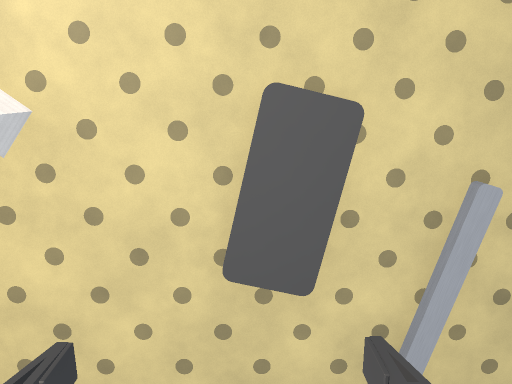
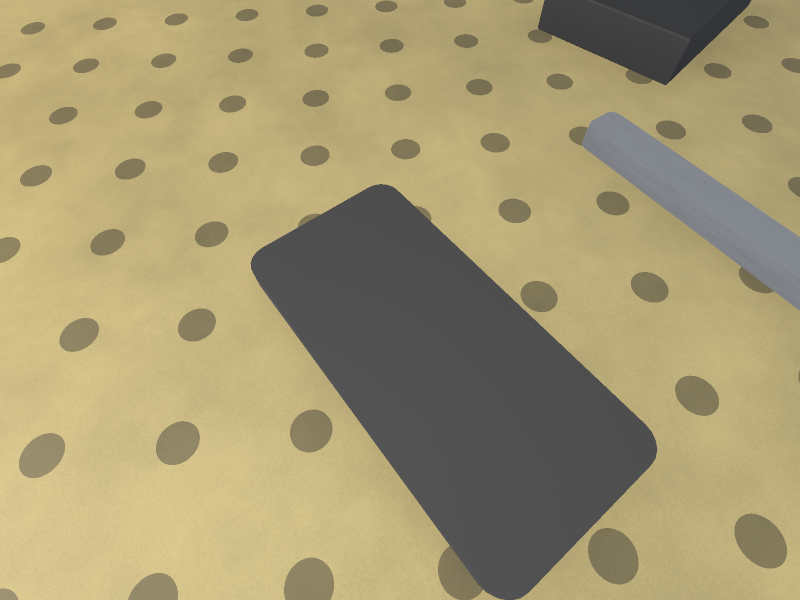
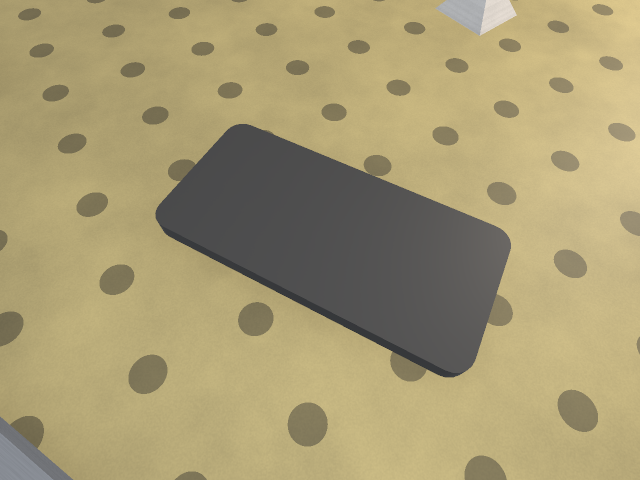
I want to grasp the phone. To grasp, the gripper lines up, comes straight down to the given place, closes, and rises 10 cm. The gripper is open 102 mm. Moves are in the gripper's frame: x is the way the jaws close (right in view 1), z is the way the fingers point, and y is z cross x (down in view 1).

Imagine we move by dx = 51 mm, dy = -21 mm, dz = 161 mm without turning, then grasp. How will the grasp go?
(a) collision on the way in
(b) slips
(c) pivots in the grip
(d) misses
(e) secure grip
e

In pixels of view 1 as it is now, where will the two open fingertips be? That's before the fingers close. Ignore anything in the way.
[234, 195] and [366, 194]

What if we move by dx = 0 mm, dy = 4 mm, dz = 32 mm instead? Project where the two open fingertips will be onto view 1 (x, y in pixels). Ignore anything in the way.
[109, 320] and [340, 316]

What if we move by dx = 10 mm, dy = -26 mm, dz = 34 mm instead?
[128, 253] and [365, 250]

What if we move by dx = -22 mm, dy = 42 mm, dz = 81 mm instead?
[108, 333] and [281, 329]

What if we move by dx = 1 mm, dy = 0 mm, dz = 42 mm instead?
[119, 300] and [338, 296]
